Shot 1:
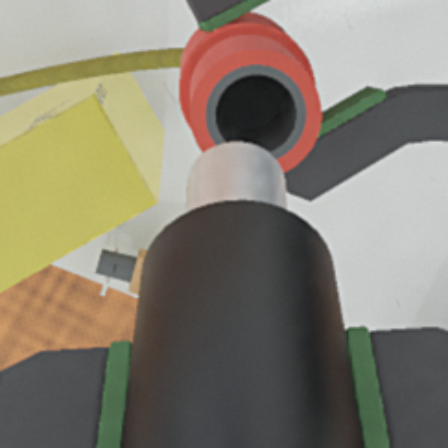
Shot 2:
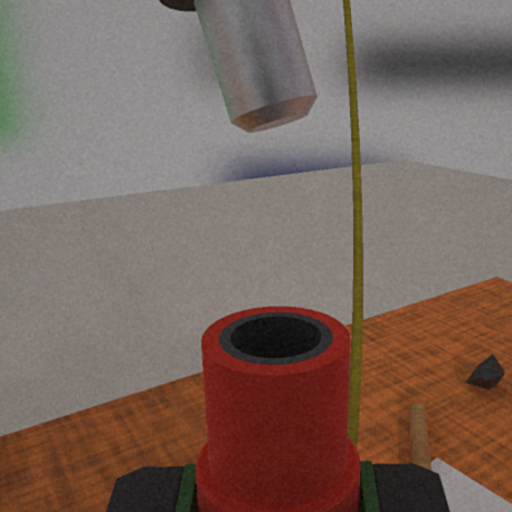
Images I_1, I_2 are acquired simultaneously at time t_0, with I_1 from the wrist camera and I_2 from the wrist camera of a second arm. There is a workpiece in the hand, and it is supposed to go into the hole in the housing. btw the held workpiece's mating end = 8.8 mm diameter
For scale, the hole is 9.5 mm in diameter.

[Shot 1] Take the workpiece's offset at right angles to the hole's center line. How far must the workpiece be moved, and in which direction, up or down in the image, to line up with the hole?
1 mm up
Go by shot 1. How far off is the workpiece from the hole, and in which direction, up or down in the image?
1 mm down
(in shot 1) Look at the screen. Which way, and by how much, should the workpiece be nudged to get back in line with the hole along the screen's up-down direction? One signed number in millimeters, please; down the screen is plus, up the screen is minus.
-1 mm
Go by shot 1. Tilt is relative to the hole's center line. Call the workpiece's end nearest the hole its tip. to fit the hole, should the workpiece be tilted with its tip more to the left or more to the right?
left
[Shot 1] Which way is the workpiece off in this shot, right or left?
It's off to the left.
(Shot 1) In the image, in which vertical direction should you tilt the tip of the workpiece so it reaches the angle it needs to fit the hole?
Down
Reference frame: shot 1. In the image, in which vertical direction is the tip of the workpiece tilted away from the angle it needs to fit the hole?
Up
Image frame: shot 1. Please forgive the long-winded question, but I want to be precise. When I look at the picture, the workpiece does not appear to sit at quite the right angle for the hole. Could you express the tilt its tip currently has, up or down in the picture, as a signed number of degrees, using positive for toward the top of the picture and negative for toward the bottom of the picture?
+19°
